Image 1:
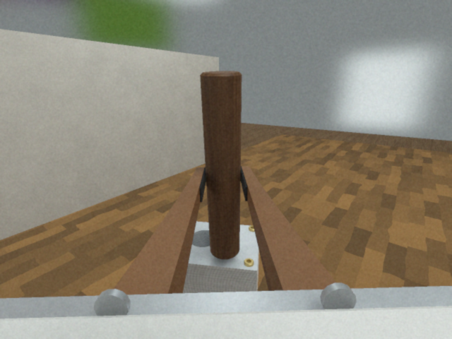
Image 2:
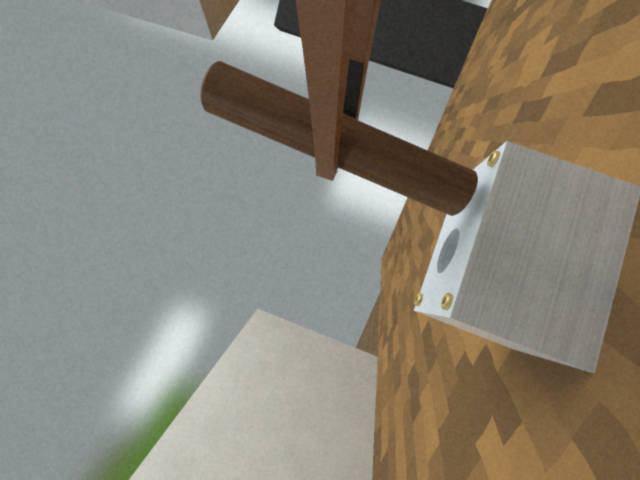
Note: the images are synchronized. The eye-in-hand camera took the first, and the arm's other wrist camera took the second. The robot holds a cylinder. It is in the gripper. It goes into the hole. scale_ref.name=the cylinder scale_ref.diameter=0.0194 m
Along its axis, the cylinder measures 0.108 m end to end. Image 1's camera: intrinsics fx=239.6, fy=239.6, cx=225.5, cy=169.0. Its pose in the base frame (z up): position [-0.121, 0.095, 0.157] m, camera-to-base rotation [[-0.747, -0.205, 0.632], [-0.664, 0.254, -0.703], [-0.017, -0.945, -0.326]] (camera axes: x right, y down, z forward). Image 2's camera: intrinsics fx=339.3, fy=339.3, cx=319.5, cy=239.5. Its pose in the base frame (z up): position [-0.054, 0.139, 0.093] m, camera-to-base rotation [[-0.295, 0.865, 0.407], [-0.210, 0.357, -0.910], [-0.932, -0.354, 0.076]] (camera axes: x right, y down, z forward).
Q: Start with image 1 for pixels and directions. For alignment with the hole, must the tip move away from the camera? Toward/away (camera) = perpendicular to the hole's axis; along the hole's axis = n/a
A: Yes

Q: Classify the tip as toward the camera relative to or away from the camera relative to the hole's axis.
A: Toward

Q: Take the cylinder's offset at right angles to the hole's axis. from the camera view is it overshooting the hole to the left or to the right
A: to the right

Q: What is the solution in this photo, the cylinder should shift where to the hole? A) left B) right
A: A

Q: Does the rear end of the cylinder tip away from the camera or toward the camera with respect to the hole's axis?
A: Toward

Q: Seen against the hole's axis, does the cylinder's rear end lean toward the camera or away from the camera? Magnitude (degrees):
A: Toward, 6°
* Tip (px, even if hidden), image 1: [224, 249]
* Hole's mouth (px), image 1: [203, 238]
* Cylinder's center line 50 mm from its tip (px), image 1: [223, 182]
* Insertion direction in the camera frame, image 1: [0.02, 0.95, 0.33]
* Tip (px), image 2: [464, 194]
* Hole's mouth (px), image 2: [447, 250]
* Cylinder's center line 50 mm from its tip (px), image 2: [348, 144]
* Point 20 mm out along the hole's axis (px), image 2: [404, 234]
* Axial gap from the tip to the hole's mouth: 5.8 mm
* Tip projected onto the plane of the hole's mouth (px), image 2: [478, 199]
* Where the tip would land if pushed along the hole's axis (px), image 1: [225, 256]

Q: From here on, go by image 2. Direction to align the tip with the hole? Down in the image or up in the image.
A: Down

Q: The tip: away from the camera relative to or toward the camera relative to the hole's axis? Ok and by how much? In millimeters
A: Toward, 11.3 mm

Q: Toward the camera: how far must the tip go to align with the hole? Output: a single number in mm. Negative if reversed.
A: -11.3
